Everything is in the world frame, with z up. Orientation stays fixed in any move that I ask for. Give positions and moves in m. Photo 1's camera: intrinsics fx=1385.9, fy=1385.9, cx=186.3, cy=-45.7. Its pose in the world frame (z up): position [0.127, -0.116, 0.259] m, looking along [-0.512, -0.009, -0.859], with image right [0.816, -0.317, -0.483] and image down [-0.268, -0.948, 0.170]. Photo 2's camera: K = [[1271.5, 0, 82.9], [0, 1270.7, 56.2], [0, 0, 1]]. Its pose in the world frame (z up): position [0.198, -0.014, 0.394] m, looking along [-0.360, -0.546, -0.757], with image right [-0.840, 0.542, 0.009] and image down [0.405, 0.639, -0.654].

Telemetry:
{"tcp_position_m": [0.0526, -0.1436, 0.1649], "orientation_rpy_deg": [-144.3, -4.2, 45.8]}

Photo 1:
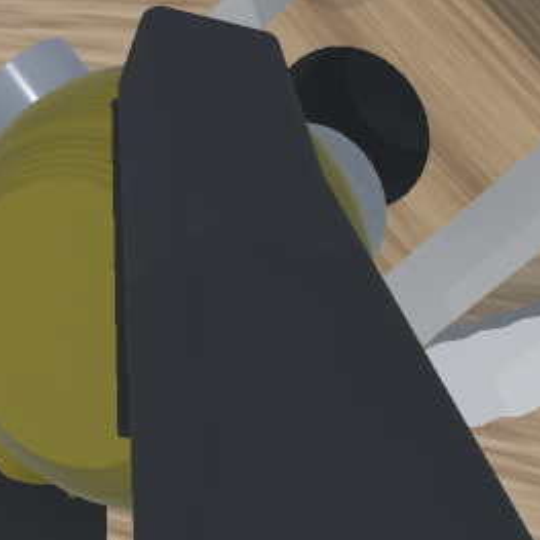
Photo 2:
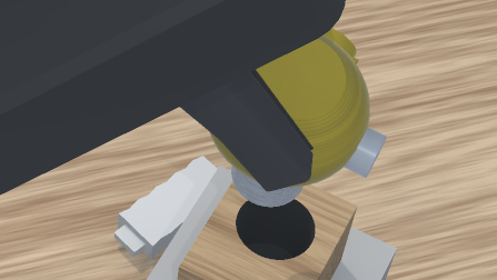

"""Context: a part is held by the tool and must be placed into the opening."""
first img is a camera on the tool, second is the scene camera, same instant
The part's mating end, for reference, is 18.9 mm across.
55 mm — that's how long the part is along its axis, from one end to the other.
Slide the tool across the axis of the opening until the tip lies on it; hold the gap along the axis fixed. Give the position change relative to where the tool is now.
[-0.0033, 0.0037, 0.0000]
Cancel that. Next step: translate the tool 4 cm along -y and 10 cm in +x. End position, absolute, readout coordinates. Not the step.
[0.1526, -0.1836, 0.1649]
